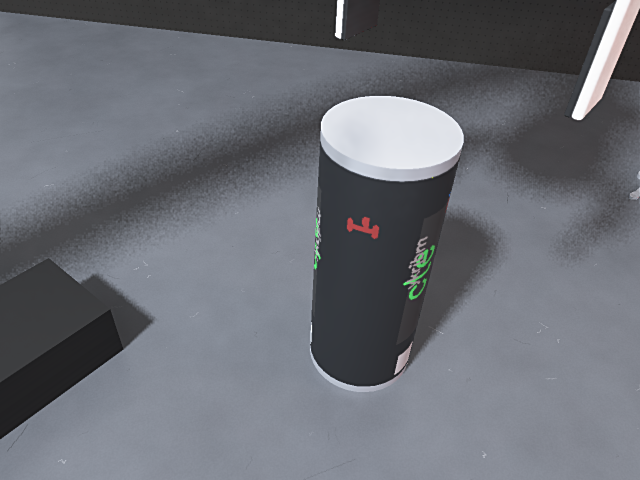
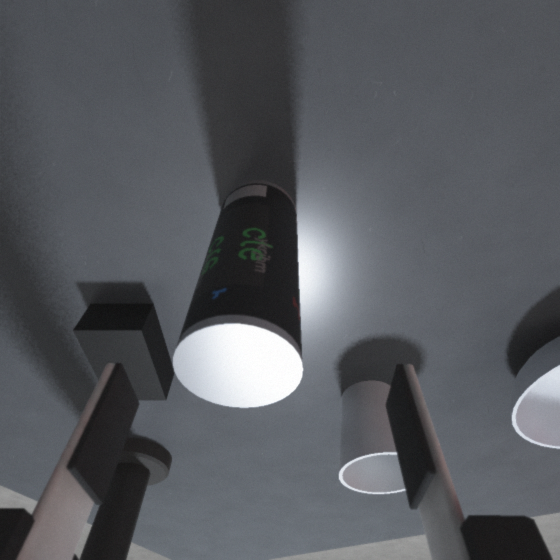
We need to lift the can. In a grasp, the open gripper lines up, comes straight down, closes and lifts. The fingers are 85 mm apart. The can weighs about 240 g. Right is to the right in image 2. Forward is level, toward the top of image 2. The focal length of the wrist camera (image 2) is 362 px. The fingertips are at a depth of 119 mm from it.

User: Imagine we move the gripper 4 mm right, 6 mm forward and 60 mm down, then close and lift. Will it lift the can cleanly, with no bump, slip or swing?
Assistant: No.
